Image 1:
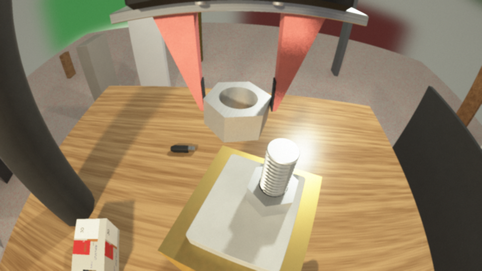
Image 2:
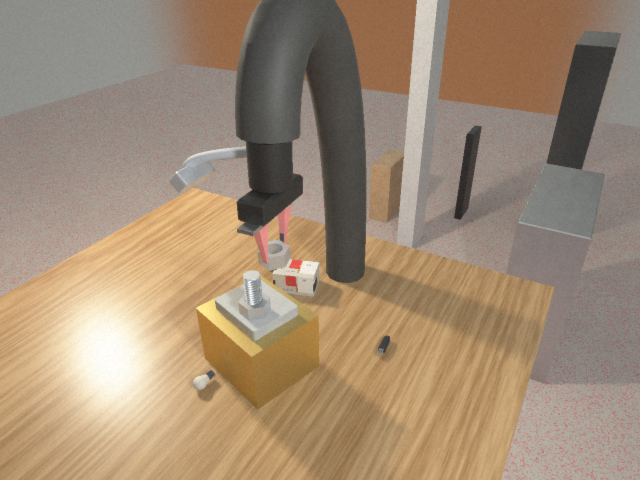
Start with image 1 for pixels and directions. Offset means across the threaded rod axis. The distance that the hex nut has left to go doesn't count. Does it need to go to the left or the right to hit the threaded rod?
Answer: right

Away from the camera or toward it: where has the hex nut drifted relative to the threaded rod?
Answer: Away from it

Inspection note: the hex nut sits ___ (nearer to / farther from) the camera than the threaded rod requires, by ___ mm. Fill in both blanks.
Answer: Farther from, 12 mm

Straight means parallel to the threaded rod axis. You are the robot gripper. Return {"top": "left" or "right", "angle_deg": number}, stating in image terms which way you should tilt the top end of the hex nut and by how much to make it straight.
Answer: {"top": "left", "angle_deg": 2}
